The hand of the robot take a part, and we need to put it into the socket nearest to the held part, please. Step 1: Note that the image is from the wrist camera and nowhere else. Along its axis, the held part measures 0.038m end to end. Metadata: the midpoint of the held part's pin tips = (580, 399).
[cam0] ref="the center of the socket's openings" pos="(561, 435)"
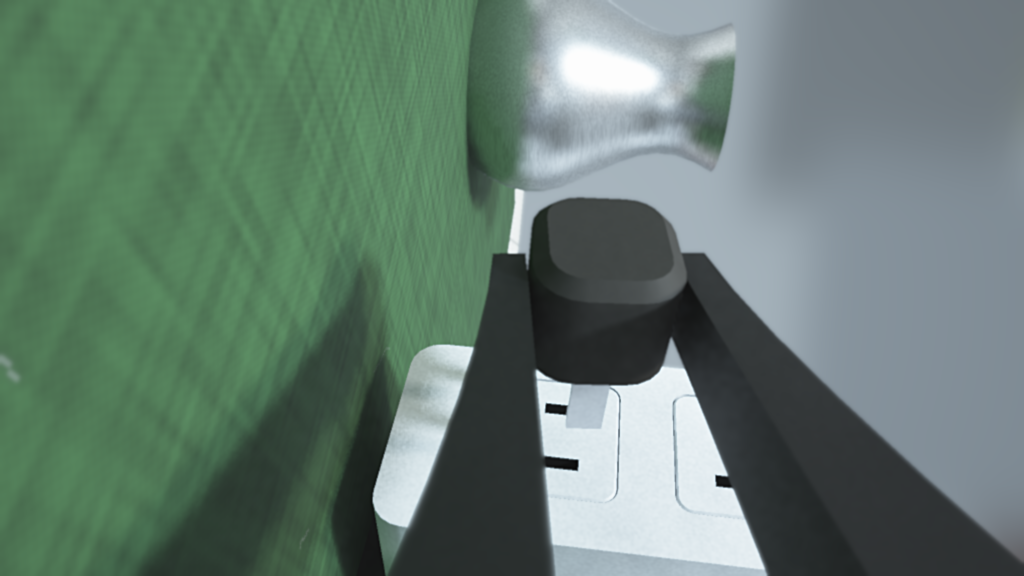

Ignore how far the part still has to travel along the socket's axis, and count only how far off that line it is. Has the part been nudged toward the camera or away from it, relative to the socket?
Away from it
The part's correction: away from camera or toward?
Toward the camera.
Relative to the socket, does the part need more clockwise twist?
Yes.
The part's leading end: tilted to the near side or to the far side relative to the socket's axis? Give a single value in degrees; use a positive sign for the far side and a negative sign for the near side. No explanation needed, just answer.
-1
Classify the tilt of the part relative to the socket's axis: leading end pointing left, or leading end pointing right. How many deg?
Left, 2°
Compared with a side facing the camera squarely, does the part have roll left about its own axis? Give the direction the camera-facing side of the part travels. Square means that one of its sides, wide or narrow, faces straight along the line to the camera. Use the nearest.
No
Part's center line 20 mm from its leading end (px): (594, 321)
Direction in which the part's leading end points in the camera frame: [-0.06, 0.74, 0.67]
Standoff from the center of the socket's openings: 10 mm
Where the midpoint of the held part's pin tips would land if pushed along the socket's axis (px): (576, 432)
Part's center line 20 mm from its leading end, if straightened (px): (589, 321)
